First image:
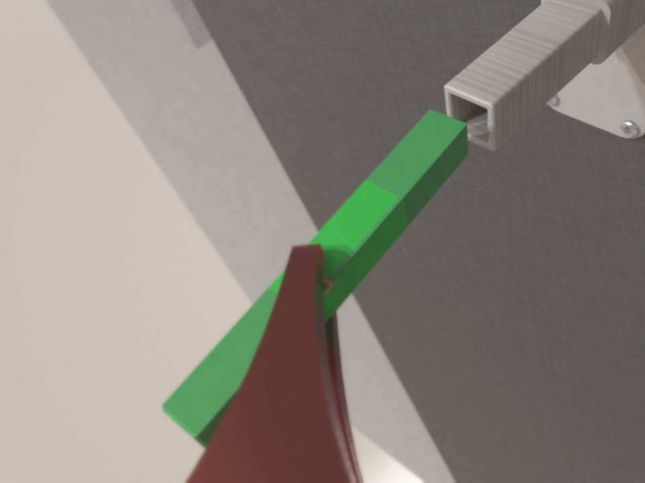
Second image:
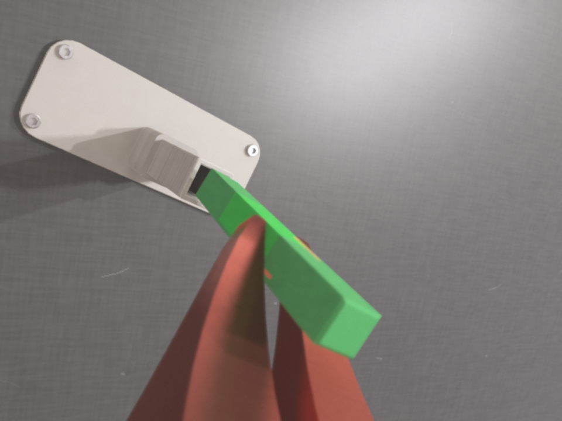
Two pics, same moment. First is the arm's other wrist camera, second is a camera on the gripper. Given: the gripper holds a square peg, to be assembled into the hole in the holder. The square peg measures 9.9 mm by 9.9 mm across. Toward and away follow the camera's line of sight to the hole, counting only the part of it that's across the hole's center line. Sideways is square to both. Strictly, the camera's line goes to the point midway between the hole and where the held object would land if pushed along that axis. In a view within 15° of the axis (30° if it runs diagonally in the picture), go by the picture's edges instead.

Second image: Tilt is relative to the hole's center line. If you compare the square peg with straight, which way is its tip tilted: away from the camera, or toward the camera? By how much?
Away from the camera, 2 degrees
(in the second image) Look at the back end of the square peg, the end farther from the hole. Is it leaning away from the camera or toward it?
Toward it
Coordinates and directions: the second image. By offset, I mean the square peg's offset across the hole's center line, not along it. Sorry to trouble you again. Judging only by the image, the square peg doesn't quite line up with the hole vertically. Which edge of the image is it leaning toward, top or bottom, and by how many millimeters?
Top, 0.8 mm
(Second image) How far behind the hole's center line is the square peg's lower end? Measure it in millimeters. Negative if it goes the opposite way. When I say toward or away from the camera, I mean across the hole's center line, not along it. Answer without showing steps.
0.4
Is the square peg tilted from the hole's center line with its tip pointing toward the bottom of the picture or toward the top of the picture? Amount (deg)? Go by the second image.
7° up
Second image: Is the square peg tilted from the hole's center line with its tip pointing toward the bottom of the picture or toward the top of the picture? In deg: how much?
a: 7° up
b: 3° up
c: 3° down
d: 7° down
a
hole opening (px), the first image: (468, 119)
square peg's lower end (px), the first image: (451, 130)
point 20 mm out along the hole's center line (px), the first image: (410, 170)
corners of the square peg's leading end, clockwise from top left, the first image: (434, 110), (466, 122), (467, 149), (436, 136)
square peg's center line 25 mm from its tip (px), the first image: (386, 203)
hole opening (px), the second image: (207, 186)
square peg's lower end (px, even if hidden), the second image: (216, 188)
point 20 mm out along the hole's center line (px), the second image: (232, 200)
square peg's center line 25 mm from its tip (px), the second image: (241, 214)
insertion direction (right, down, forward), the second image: [-0.46, -0.25, 0.85]
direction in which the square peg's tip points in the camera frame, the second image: [-0.37, -0.33, 0.87]
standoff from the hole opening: 5.4 mm
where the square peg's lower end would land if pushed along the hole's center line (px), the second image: (210, 184)
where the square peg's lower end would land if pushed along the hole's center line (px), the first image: (466, 116)
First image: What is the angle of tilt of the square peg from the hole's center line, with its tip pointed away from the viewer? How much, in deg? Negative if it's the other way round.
2
